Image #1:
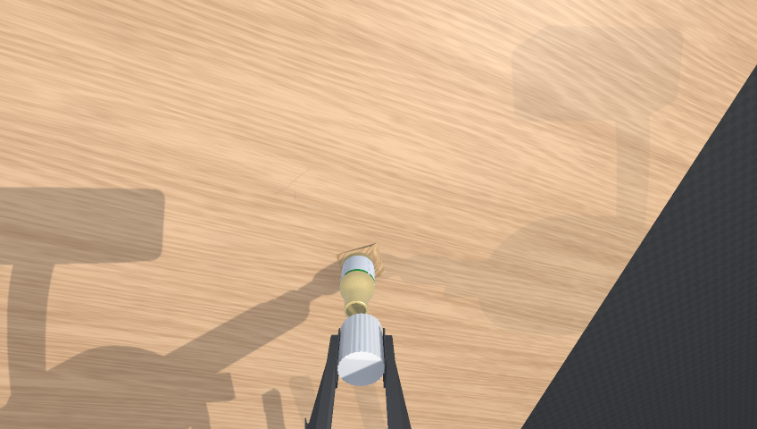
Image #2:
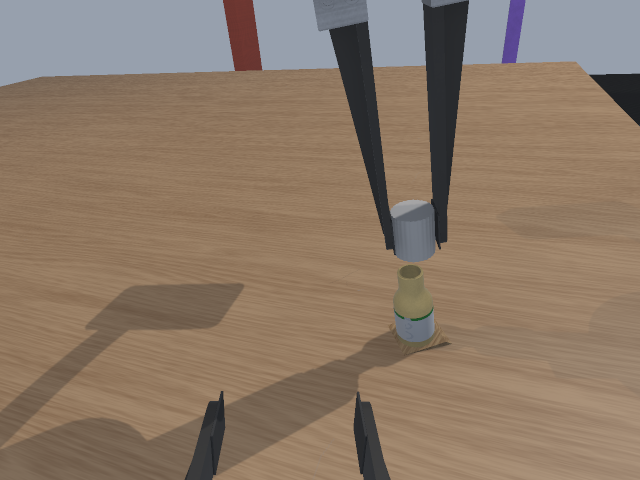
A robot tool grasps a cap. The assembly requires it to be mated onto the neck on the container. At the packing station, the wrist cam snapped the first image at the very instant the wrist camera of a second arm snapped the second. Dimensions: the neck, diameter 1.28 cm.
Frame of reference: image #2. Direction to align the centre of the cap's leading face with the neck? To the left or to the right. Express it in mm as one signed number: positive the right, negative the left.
-3
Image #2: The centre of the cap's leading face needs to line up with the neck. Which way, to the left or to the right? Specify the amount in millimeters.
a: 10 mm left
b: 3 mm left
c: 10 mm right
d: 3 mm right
b
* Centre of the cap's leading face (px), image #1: [361, 329]
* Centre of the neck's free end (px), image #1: [356, 311]
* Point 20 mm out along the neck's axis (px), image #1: [354, 341]
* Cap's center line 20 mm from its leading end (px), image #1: [361, 364]
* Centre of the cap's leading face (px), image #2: [414, 249]
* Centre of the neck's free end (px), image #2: [410, 271]
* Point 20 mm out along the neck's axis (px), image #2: [407, 238]
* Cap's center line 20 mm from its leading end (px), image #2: [412, 214]
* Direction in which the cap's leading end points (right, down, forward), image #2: [0.18, 0.83, 0.53]
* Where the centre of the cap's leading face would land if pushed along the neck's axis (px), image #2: [416, 270]
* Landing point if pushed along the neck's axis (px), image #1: [361, 311]
